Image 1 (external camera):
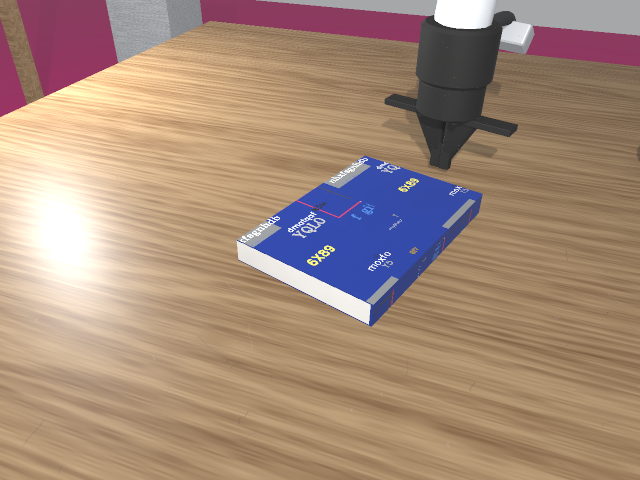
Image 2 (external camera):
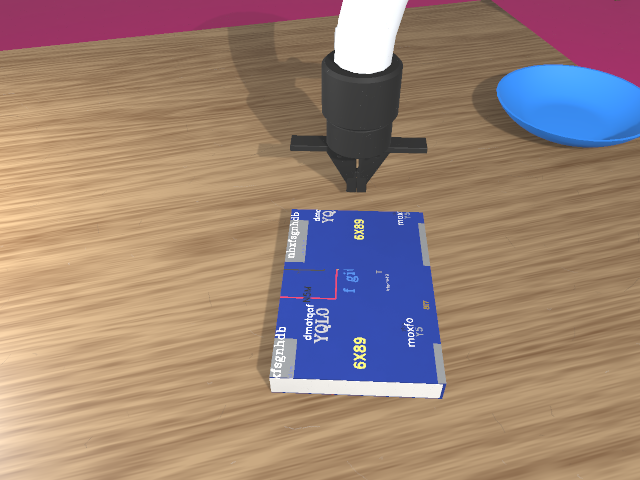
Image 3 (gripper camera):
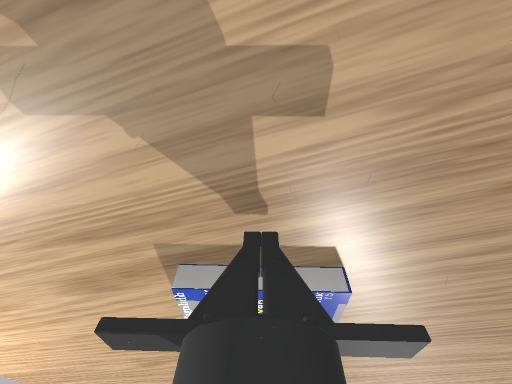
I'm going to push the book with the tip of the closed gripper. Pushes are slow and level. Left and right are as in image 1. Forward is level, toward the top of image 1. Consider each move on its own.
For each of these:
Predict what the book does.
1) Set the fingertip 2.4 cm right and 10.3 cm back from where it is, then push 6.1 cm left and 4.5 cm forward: It slides, and turns counterclockwise by about 30° (seen from above).
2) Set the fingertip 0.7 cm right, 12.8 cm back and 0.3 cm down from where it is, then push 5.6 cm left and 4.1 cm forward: It slides, and turns counterclockwise by about 25° (seen from above).
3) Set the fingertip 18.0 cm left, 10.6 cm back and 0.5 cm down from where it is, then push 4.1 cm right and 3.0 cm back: It slides, and turns counterclockwise by about 20° (seen from above).
